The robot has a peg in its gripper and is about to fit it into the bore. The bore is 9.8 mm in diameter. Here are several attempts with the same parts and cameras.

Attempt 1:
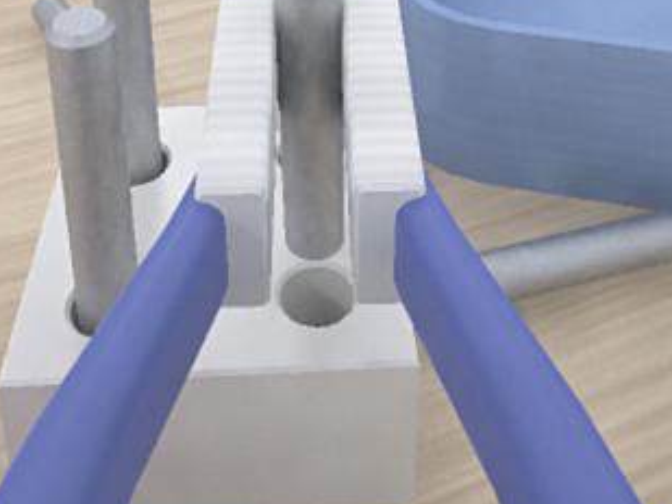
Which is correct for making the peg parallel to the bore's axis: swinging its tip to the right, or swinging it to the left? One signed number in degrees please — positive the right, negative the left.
-0.8

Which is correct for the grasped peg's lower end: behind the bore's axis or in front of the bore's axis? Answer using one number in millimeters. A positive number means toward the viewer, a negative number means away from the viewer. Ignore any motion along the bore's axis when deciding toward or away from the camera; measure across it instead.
-4.2

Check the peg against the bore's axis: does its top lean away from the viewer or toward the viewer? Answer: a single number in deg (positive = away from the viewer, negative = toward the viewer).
-3.0

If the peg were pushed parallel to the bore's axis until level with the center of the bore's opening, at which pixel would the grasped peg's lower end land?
(315, 267)

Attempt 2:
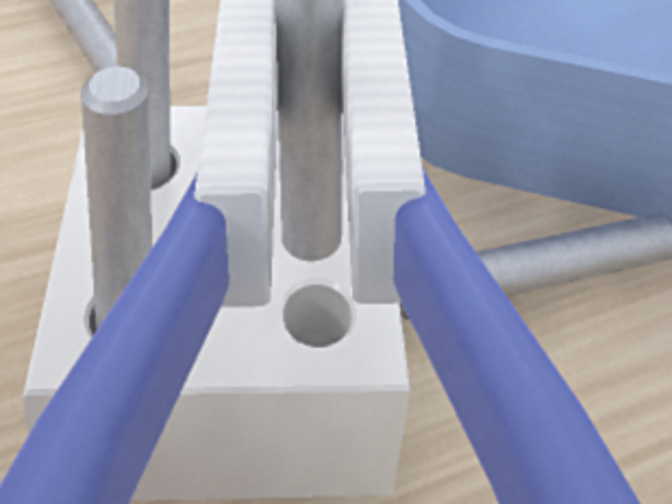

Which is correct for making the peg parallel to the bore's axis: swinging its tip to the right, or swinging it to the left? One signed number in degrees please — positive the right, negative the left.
-4.0

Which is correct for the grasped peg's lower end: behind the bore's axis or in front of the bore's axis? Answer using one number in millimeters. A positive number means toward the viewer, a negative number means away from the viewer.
1.7

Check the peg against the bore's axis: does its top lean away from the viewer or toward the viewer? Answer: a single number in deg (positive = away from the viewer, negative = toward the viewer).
3.9

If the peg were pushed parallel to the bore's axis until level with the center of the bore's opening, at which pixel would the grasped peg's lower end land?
(305, 321)

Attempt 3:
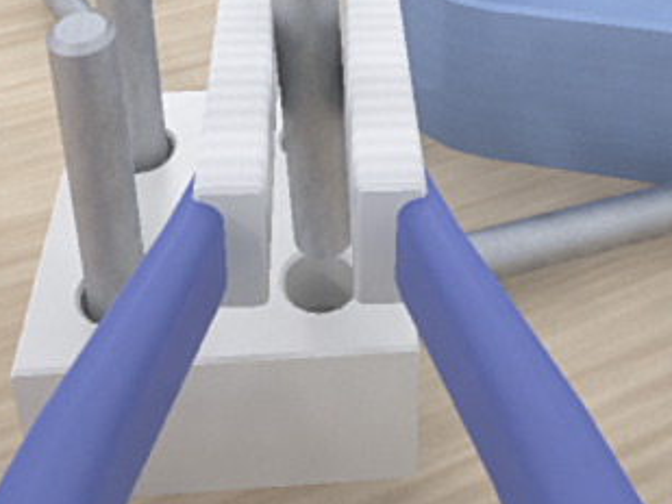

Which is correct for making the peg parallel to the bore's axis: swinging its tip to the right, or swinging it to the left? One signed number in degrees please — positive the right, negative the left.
-2.2

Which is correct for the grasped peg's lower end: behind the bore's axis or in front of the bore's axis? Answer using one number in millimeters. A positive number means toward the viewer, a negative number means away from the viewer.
-1.4

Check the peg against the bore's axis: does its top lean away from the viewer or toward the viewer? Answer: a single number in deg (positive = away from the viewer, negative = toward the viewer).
-0.5

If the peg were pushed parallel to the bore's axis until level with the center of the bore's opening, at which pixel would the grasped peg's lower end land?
(324, 270)

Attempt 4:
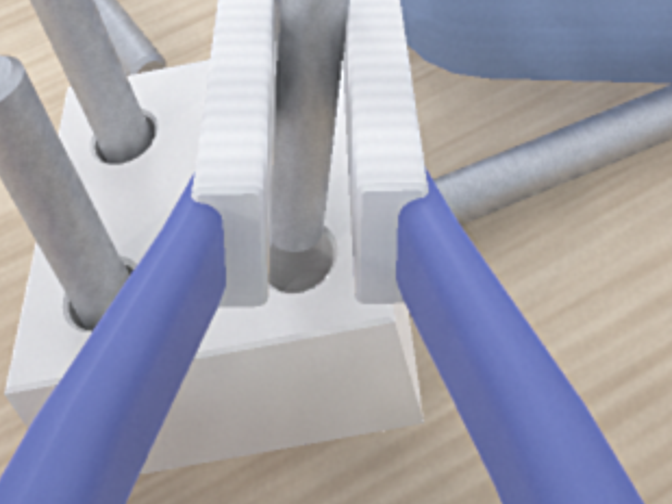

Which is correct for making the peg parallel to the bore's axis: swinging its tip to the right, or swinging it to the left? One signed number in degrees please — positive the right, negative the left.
16.7

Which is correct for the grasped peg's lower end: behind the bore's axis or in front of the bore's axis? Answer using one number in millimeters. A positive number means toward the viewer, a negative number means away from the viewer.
-2.0

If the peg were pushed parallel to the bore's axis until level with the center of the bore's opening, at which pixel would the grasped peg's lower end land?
(296, 242)

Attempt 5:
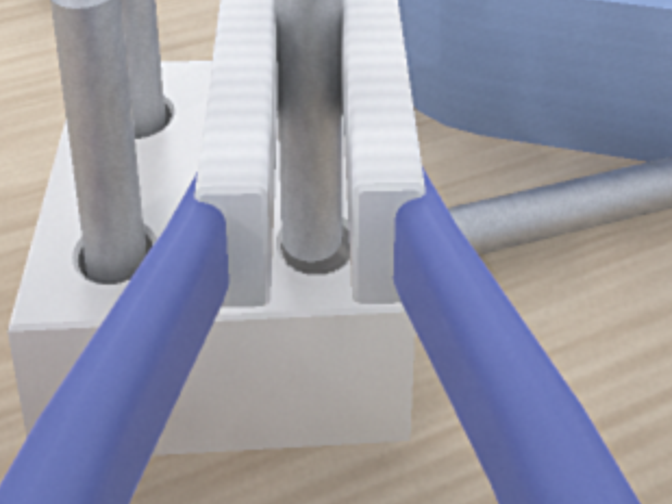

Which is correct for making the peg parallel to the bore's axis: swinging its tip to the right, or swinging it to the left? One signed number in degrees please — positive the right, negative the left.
0.0

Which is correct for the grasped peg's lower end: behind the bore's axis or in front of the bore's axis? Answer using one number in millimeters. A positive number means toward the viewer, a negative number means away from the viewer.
1.4

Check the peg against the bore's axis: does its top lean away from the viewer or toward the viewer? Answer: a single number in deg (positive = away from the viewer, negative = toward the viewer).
0.0

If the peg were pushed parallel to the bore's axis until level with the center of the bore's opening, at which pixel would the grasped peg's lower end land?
(311, 249)

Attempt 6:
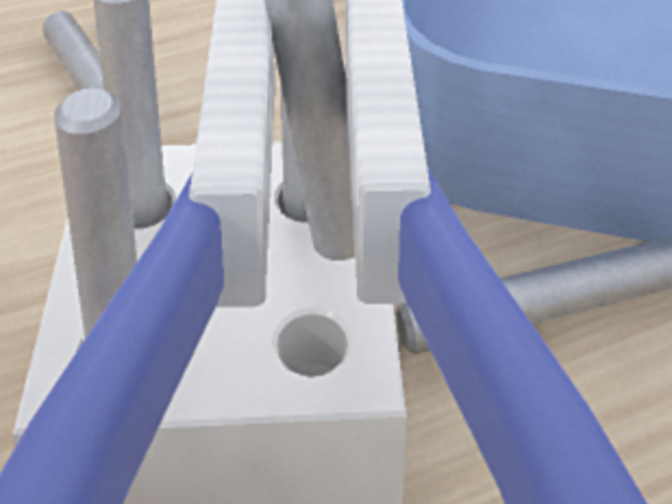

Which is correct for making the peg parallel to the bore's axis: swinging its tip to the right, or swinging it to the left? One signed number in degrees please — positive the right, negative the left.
-8.1

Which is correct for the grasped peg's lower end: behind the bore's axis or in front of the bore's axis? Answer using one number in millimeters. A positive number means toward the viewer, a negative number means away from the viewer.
-0.4

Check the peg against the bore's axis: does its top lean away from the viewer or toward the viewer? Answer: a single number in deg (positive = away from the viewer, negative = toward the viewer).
0.6

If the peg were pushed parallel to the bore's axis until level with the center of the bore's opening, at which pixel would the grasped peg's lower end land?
(342, 338)

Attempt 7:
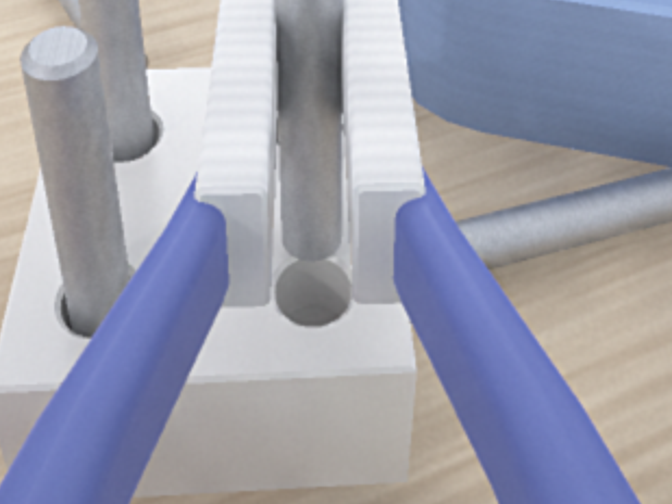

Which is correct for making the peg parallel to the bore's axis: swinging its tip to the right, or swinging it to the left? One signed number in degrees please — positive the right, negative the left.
-0.5

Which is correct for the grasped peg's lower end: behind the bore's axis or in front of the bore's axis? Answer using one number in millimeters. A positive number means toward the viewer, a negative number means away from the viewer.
-6.3

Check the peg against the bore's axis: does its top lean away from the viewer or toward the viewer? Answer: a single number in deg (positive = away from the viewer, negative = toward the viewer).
6.3

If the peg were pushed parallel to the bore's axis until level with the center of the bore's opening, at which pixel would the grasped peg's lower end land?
(311, 245)

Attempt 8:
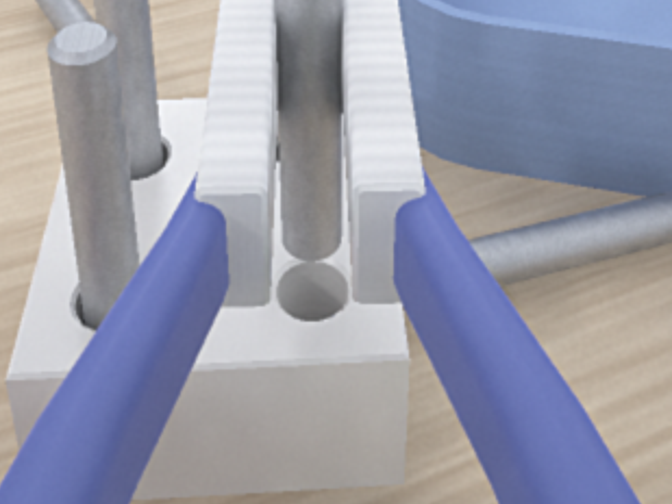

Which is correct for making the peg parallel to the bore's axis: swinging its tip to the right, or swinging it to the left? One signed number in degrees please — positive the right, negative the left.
0.0

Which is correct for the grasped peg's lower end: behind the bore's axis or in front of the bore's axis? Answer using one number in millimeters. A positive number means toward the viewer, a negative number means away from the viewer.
0.0

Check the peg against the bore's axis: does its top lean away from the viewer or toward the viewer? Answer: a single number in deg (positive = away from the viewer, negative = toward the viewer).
0.0

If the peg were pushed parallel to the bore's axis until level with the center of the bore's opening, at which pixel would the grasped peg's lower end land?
(312, 287)
